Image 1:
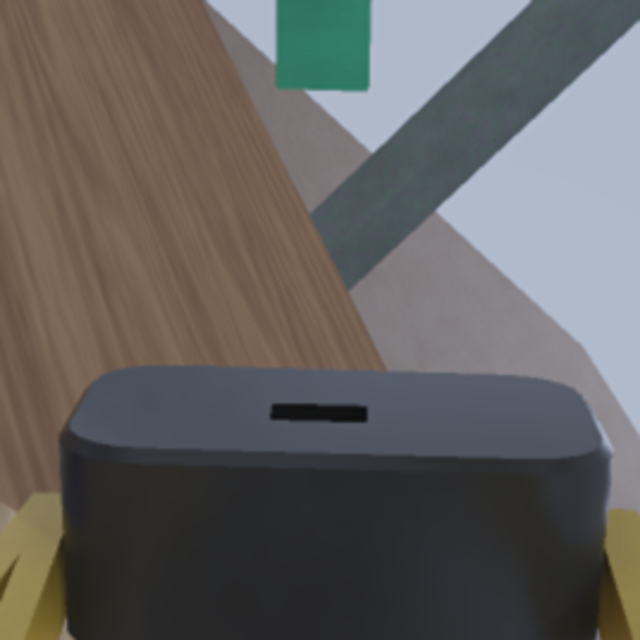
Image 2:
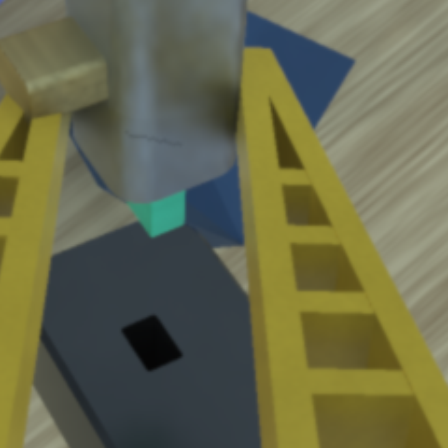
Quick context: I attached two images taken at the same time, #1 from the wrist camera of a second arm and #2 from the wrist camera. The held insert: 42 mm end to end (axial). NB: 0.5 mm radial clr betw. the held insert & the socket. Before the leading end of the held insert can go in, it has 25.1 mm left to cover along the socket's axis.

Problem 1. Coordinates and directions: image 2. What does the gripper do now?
It's lined up and straight, so slide it straight in.

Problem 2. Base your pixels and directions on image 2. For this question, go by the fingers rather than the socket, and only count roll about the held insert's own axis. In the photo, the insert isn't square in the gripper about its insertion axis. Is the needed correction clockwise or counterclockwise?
Clockwise

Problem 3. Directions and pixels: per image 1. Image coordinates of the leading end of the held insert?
[322, 88]

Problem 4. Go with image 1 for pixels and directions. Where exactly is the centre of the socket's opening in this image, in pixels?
[319, 412]

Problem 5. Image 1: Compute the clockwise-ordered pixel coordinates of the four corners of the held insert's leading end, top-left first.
[277, 83], [368, 87], [369, 92], [275, 89]

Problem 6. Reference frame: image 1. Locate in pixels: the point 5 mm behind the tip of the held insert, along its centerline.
[324, 17]

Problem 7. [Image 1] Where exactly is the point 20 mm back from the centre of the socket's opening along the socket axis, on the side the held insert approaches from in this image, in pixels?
[324, 158]

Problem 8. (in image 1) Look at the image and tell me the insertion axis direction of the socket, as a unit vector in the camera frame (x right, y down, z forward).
[-0.04, 0.92, 0.40]

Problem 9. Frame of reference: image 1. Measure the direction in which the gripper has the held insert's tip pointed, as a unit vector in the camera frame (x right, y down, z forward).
[-0.04, 0.91, 0.40]

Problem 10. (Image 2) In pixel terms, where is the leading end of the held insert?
[153, 212]

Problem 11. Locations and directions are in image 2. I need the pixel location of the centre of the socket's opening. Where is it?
[151, 342]

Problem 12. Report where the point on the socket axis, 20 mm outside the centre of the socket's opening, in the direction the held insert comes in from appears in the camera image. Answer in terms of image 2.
[153, 242]

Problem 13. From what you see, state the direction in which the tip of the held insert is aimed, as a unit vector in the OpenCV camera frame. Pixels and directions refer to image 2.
[-0.06, 0.69, 0.72]

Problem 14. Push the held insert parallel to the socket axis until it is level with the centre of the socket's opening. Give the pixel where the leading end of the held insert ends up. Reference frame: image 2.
[151, 341]

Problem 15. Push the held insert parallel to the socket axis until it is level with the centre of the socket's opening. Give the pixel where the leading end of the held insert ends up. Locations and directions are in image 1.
[317, 412]
